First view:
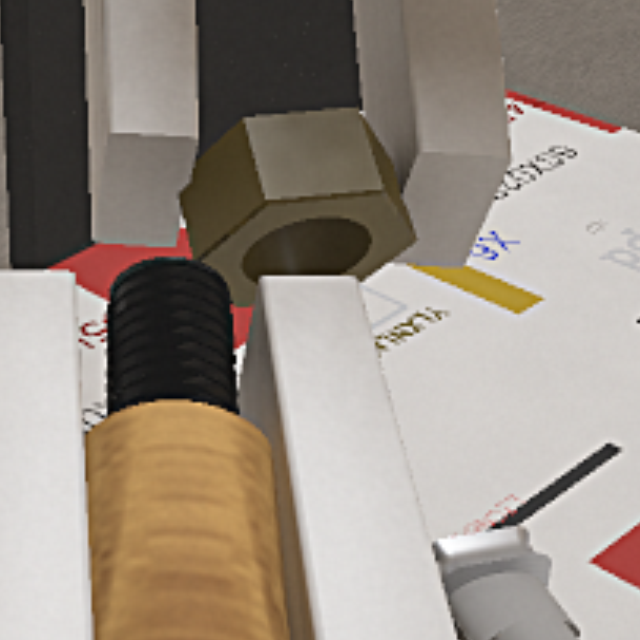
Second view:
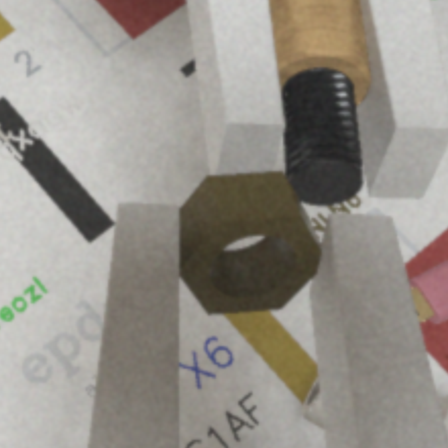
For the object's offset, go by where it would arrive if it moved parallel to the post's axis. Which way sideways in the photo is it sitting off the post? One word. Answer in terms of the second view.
left
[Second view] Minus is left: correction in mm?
11.2 mm
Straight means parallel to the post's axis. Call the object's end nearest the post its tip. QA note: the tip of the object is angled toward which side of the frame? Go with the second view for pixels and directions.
Left
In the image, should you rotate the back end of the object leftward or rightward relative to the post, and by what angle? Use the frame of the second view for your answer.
Leftward, 13°
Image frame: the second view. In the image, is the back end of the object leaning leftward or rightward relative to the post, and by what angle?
Rightward, 13°
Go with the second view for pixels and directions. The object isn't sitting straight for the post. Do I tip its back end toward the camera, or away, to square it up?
Away
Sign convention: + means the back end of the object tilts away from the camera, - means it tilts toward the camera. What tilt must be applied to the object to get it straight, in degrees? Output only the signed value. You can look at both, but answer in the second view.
+9
